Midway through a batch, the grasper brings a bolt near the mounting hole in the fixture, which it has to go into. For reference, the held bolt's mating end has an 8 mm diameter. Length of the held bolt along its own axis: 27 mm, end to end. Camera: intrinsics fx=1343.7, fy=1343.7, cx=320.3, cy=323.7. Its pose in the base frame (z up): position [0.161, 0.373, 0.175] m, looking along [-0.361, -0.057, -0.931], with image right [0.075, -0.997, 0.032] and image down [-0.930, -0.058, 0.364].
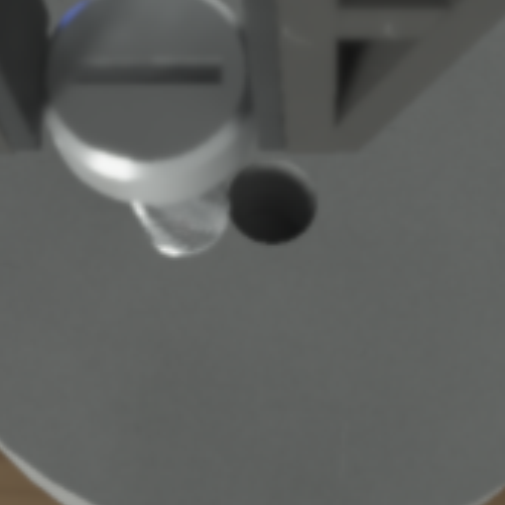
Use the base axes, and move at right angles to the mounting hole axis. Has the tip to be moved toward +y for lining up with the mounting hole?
No
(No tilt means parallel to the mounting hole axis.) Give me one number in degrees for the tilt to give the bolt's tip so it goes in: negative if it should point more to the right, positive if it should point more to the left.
+4°
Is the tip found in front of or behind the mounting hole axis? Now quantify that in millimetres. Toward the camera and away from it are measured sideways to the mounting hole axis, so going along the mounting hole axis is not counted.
7.8 mm in front
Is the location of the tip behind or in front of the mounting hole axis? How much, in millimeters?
7.8 mm in front
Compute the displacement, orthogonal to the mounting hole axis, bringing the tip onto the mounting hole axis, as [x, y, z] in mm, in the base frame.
[6.4, -7.8, -4.9]
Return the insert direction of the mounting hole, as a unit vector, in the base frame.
[-0.61, 0.00, -0.79]
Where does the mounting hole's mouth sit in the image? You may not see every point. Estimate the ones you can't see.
[272, 201]
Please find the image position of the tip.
[184, 215]
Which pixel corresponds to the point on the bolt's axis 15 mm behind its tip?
[166, 144]
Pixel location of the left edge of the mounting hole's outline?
[226, 200]
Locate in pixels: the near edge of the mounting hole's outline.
[271, 244]
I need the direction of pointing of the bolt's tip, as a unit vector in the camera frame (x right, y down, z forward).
[0.00, 0.28, 0.96]
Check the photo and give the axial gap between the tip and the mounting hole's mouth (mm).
16.0
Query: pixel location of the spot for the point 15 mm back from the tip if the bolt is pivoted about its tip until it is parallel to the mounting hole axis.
[179, 145]
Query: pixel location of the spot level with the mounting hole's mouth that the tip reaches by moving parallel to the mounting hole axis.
[189, 272]
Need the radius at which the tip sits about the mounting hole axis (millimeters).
11.2
